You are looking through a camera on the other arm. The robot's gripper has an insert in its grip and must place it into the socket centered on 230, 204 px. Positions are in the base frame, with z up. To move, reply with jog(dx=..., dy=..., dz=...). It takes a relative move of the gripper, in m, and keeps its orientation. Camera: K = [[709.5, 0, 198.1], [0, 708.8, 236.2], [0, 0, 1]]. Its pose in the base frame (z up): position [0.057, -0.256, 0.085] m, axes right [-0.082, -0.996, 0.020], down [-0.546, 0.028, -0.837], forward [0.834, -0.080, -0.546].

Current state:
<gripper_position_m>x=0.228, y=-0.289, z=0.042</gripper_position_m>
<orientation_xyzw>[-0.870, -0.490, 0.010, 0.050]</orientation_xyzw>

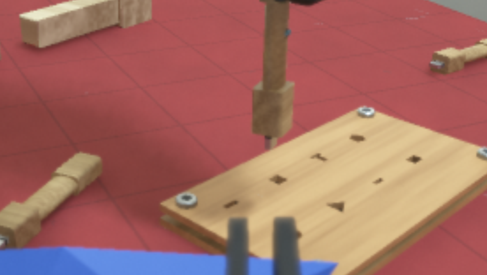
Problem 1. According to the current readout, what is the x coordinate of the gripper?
0.228 m
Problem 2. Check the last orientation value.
[-0.870, -0.490, 0.010, 0.050]
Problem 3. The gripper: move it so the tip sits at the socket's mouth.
jog(dx=0.006, dy=0.009, dz=-0.021)
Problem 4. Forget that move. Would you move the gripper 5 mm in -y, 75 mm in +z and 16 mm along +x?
jog(dx=0.016, dy=-0.005, dz=0.075)
